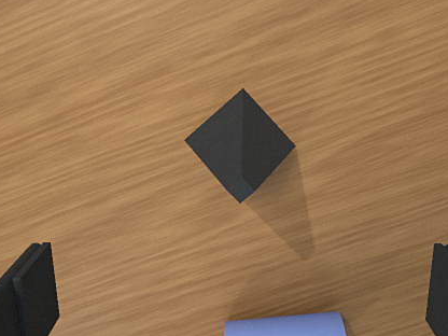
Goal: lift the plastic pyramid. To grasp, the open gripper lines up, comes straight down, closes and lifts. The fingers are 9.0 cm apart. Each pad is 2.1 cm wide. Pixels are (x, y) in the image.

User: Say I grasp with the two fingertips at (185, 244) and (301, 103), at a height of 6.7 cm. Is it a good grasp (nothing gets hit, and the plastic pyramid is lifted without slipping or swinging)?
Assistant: Yes
